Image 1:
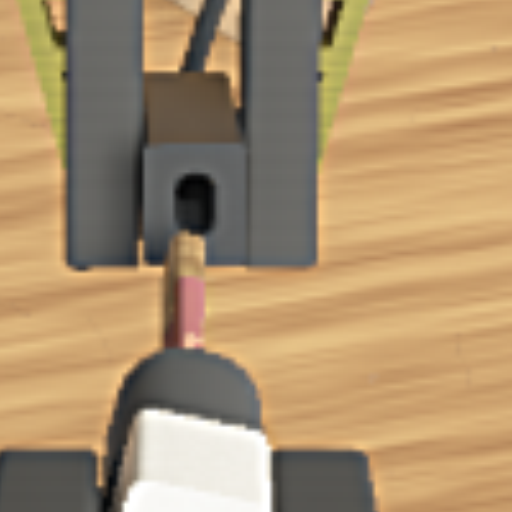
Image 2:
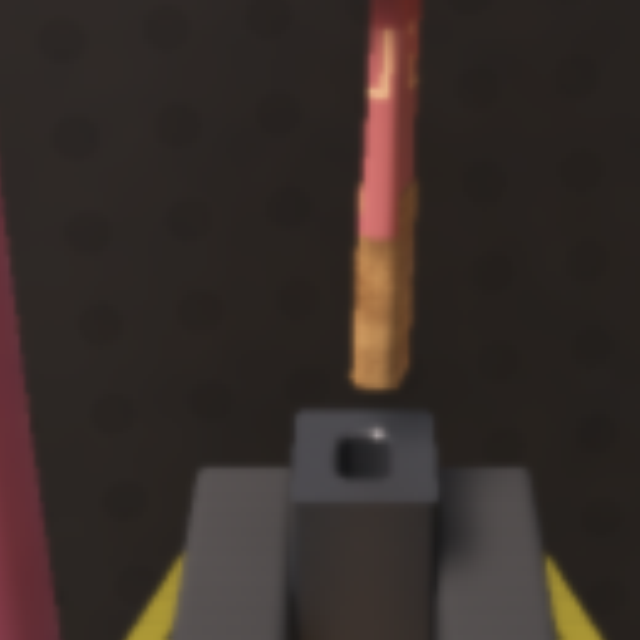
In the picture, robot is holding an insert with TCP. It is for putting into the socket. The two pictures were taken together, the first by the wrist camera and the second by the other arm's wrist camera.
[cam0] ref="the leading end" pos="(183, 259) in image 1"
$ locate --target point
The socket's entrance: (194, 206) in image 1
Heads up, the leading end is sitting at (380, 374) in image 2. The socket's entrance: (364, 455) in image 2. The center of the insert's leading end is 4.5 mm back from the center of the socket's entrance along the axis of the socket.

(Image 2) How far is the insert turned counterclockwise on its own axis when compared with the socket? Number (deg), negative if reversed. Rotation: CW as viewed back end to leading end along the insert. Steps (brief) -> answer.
Across its leading end, its midline runs from (358, 371) to (403, 377)
Matched to the socket, that would run from (357, 373) to (403, 375)
So it's rolled about 13° clockwise
Answer: -13

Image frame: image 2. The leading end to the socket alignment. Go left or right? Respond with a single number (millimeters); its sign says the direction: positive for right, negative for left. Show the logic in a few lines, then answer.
Leading end at (380, 374), socket at (364, 455)
Gap along the axis ≈ 4.5 mm
Pushed straight in, it lands at (380, 426)
Its miss has a component of 16.2 px right
Scale that way ≈ 12.97 px/mm
Offset = 16.2 / 12.97 = 1.2 mm
Answer: -1.2

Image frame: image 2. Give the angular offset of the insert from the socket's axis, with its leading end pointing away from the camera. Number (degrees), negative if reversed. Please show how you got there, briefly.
If it were straight, the insert would be seen about 62° from end-on
It's seen about 68° from end-on
Its back end leans 68 - 62 = 6° away from the camera, so its leading end points toward the camera
Answer: -6

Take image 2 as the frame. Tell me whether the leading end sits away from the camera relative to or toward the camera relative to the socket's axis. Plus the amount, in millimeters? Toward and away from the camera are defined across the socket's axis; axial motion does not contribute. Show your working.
Image 2: leading end at (380, 374), socket at (364, 455)
Image 1: leading end at (183, 259), socket at (194, 206)
Let g be the gap along the axis, d the offset away from image 2's camera, and s the offset to the right in image 2
s ≈ 1.3 mm
In image 2 it looks 6.0 mm out along the axis: 0.86 g + 0.51 d = 6.0
In image 1 it looks 5.3 mm out along the axis: 0.32 g + 0.94 d - 0.13 s = 5.3
Solving: g = 4.4 mm, d = 4.3 mm
Answer: away, 4.3 mm

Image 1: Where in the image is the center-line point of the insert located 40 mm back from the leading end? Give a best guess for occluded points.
(181, 471)

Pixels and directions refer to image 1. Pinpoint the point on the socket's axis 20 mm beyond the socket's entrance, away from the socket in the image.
(203, 273)

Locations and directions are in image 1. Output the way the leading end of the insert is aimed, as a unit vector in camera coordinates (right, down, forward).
[-0.02, -0.27, 0.96]

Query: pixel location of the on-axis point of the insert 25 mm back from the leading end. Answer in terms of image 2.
(394, 60)

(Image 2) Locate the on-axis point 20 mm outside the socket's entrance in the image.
(364, 211)

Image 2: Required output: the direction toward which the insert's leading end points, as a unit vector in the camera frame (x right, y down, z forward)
[-0.04, 0.98, 0.19]

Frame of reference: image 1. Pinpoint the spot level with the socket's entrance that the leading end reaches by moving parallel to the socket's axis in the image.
(182, 244)

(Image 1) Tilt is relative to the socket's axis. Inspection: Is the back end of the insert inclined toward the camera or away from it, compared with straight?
The back end is inclined 5° away from the camera.

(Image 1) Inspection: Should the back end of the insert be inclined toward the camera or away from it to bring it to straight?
The back end should be inclined 5° toward the camera.

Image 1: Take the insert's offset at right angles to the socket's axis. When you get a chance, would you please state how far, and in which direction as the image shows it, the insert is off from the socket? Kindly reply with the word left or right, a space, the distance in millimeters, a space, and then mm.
left 1.8 mm

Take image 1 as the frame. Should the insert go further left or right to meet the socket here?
right
